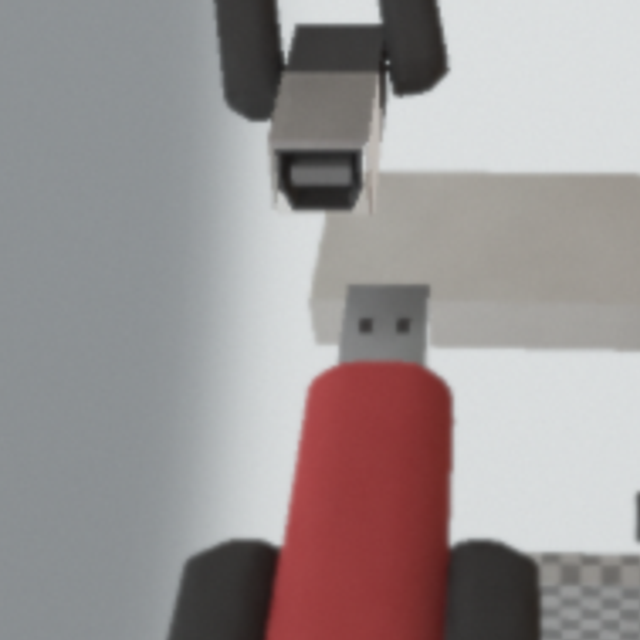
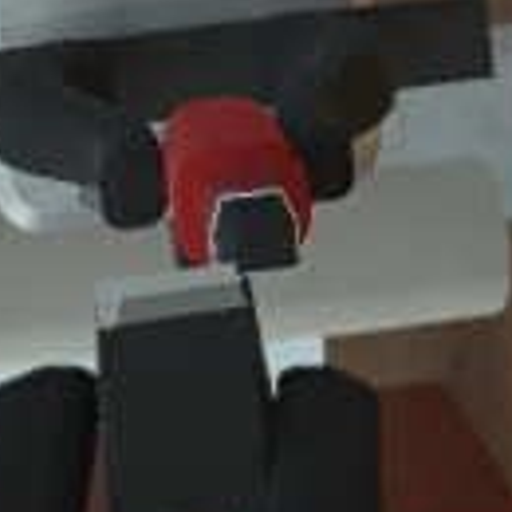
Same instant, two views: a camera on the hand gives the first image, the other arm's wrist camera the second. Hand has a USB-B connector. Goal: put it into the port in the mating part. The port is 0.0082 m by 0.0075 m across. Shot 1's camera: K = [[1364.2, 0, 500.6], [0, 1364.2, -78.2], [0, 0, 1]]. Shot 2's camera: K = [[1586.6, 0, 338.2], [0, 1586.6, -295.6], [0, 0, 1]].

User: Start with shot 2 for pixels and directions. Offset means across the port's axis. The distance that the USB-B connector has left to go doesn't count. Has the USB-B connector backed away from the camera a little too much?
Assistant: No

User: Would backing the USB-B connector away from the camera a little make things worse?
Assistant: No

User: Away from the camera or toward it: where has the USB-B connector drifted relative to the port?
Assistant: Toward it

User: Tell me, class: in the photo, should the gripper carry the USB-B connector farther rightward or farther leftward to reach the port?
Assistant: It should carry it farther leftward.
